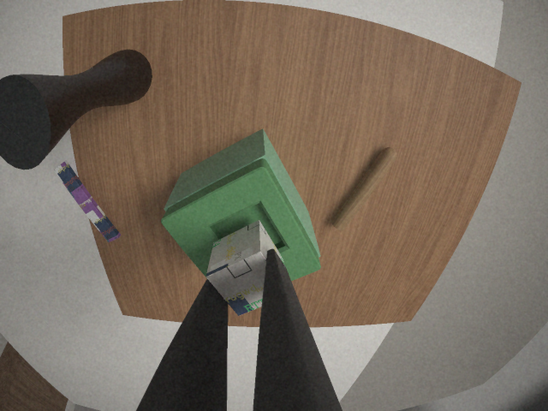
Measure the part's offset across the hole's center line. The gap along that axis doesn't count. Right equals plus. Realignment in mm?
-1.3 mm
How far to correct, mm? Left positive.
1.3 mm
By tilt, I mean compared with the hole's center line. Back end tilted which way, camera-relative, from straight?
Toward the camera.
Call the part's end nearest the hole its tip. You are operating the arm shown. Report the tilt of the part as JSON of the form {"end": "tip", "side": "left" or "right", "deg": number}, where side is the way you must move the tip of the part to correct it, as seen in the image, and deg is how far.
{"end": "tip", "side": "right", "deg": 2}
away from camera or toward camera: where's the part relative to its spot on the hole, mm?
away from camera, 6.4 mm
